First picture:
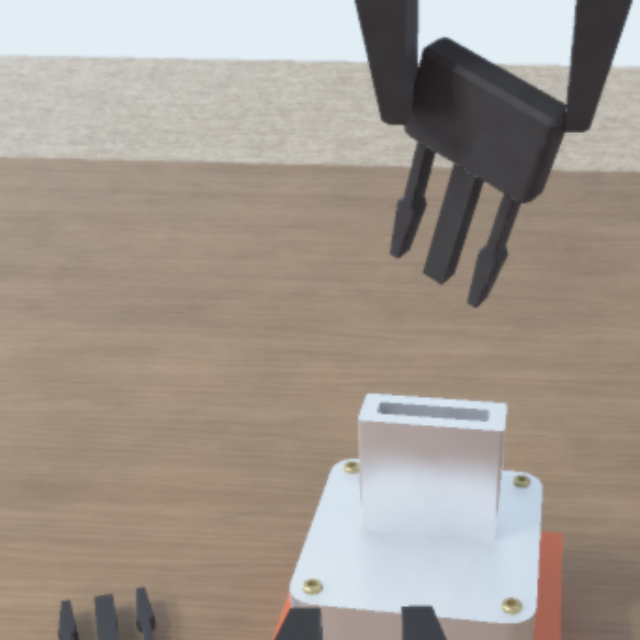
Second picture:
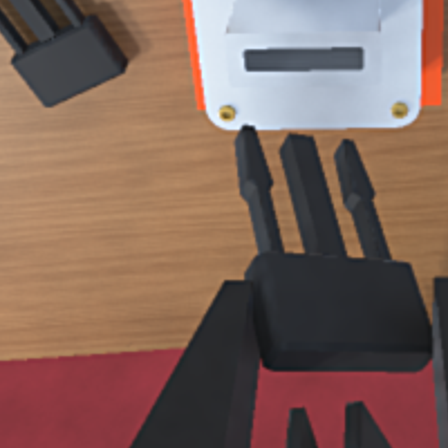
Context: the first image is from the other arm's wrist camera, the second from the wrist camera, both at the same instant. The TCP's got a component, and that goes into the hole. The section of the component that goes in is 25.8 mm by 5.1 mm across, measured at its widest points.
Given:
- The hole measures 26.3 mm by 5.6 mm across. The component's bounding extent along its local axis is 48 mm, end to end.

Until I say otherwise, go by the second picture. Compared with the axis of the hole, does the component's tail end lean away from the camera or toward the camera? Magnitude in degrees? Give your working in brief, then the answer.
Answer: Tip at [295, 141]
30 mm back along its center line: [330, 271]
If it were straight, that would be at [284, 239]
The difference has a component of 35.5 px away from the camera
At about 4.71 px/mm, that's 35.5 / 4.71 = 7.5 mm
Its tail end leans asin(7.5 / 30) = 14° that way, so its tip points toward the camera
Answer: away, 14 degrees
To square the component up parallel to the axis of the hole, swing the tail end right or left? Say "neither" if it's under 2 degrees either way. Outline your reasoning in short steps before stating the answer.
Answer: Tip at [295, 141]
30 mm back along its center line: [330, 271]
If it were straight, that would be at [284, 239]
The difference has a component of 50.1 px right
At about 6.03 px/mm, that's 50.1 / 6.03 = 8.3 mm
Its tail end leans asin(8.3 / 30) = 16° that way, so its tip points left
Answer: left
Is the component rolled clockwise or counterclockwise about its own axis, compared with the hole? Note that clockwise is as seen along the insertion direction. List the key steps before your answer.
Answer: Across its tip, its midline runs from [238, 133] to [349, 149]
Matched to the hole, that would run from [234, 152] to [355, 131]
So it's rolled about 25° clockwise
Answer: clockwise
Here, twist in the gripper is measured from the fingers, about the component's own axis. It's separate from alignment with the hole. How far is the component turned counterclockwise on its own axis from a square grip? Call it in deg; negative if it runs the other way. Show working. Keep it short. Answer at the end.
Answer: Across its tip, its midline runs from [238, 133] to [349, 149]
Square in the fingers, that would run from [234, 153] to [355, 129]
So it's rolled about 27° clockwise
Answer: -27
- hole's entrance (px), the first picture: [433, 411]
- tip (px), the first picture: [438, 275]
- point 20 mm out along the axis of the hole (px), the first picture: [435, 333]
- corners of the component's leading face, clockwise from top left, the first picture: [388, 253], [401, 242], [488, 297], [475, 308]
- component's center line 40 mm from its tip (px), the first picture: [487, 113]
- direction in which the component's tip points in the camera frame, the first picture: [-0.19, 0.59, 0.79]
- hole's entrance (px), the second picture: [304, 59]
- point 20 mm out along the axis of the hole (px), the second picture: [298, 105]
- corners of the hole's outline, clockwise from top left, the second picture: [242, 49], [364, 47], [364, 70], [245, 72]
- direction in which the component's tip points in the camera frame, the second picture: [-0.24, -0.76, 0.61]
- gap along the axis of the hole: 33.8 mm
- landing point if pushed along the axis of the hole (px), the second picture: [304, 59]
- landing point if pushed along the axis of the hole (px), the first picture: [433, 411]
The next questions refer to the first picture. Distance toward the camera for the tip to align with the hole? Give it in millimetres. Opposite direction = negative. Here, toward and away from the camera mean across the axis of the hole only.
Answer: 0.0
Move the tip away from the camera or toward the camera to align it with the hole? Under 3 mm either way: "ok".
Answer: ok
